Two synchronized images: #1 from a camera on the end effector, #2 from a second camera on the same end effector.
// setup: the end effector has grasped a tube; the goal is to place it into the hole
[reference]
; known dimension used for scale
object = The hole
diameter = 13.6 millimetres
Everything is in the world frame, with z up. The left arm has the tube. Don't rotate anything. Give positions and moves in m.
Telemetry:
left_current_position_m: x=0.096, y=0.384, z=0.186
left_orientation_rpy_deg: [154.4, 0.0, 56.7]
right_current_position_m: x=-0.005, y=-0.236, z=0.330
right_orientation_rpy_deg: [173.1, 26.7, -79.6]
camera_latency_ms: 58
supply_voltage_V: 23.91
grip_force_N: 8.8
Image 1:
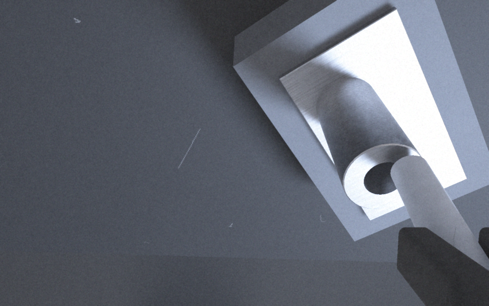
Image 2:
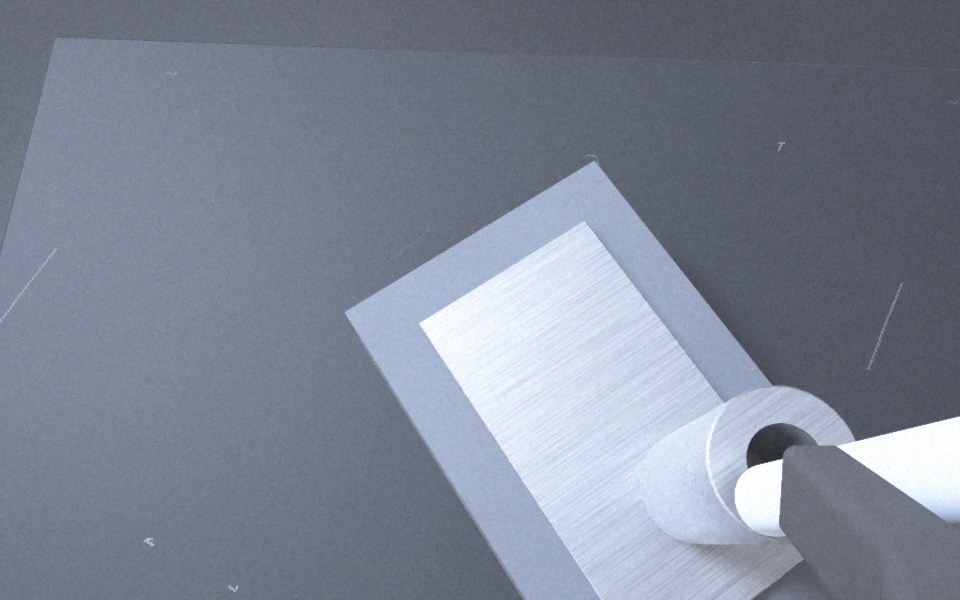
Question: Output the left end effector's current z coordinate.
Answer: 0.186 m
